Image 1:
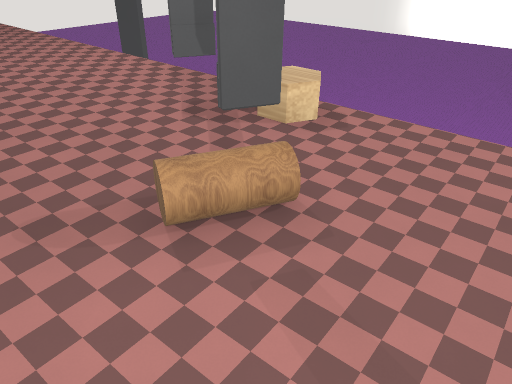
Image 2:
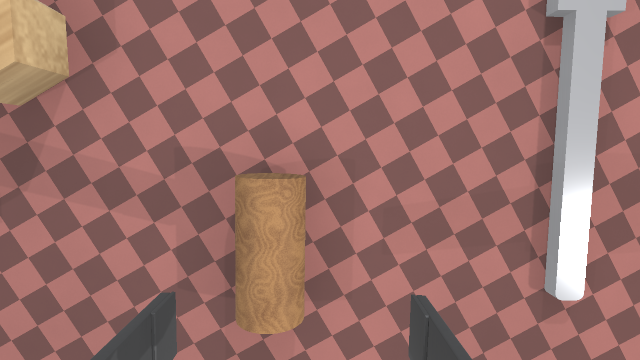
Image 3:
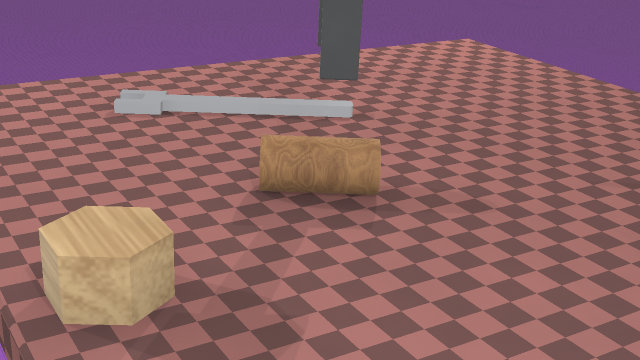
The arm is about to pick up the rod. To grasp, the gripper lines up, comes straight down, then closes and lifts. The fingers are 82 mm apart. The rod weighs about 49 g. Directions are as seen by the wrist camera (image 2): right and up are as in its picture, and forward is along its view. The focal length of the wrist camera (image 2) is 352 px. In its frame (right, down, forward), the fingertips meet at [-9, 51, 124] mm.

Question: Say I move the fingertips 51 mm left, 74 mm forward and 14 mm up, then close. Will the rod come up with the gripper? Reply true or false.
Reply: false
